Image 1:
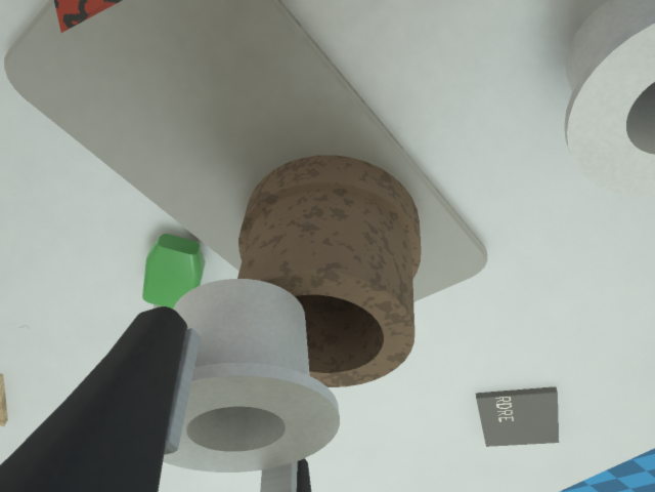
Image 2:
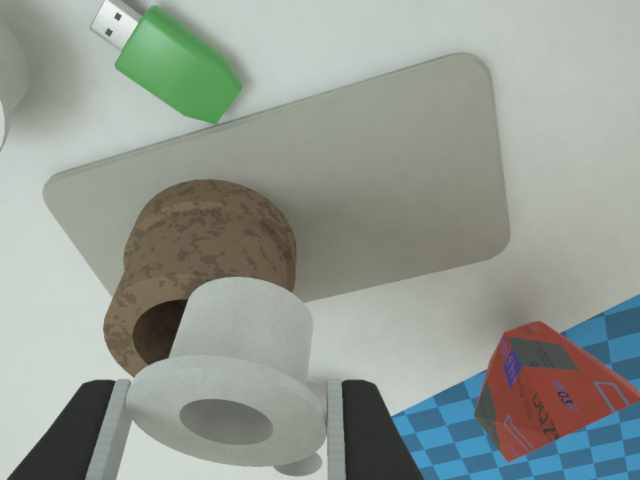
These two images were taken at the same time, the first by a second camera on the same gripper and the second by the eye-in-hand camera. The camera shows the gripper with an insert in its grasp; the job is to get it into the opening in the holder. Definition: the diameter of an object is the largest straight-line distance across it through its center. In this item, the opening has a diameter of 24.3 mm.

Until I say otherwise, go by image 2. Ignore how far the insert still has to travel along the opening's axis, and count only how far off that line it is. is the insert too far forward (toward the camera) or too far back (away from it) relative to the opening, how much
too far forward, 12.7 mm
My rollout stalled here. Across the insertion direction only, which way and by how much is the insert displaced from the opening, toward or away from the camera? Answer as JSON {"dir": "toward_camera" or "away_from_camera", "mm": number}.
{"dir": "toward_camera", "mm": 12.7}
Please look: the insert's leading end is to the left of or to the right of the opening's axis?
right
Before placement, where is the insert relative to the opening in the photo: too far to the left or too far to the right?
It's too far to the right.
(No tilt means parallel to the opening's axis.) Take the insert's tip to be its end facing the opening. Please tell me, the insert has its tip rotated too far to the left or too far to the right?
Too far to the right.
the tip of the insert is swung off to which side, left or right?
right
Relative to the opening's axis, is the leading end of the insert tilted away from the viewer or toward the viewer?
toward
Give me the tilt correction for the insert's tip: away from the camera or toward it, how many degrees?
Away from the camera, 9.3°
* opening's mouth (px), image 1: (319, 336)
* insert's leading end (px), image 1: (239, 321)
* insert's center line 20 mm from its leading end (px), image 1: (236, 427)
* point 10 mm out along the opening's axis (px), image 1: (314, 382)
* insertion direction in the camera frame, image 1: [0.09, -0.69, 0.72]
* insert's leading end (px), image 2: (250, 319)
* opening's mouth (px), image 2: (194, 343)
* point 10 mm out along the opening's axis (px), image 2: (184, 384)
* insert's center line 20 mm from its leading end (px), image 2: (226, 420)
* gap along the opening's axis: 3.5 mm
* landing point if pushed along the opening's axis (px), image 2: (251, 306)
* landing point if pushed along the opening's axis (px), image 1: (242, 306)
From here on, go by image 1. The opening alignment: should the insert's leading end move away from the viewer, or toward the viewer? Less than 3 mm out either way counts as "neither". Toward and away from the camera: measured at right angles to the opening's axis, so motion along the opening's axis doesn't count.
away
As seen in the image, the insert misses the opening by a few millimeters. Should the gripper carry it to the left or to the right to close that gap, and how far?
To the right, 15.1 mm
